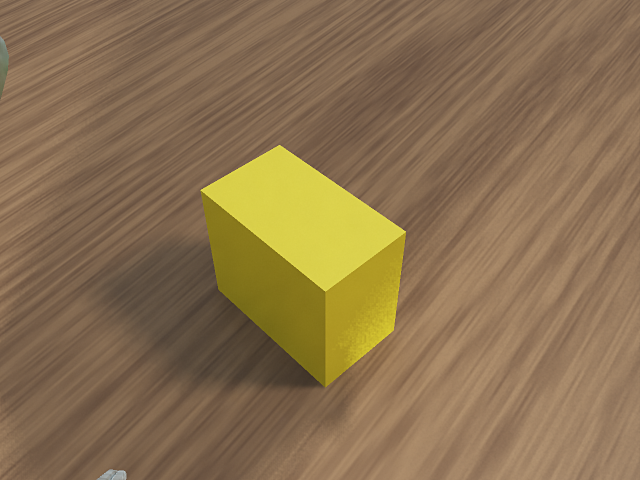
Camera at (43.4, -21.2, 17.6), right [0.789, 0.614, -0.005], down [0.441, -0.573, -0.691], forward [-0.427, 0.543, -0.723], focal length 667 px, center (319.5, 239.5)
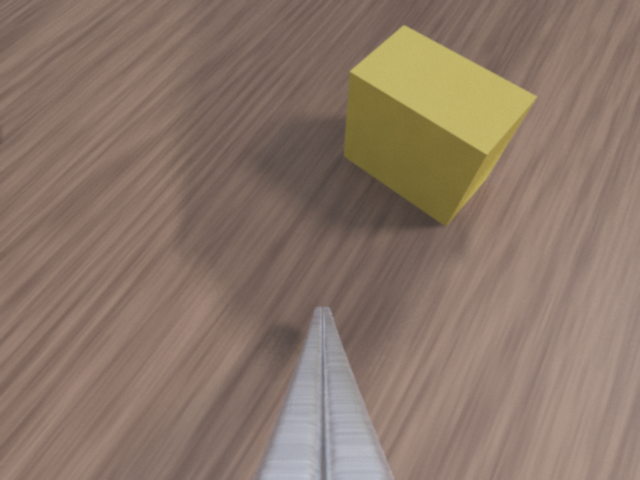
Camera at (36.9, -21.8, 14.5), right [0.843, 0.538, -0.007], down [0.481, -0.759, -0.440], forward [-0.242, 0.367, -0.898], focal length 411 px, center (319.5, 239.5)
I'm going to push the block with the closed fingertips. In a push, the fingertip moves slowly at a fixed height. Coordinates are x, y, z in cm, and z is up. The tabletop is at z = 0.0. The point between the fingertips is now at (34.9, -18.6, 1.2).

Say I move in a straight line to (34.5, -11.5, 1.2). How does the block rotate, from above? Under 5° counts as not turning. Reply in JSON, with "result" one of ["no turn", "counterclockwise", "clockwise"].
{"result": "no turn"}
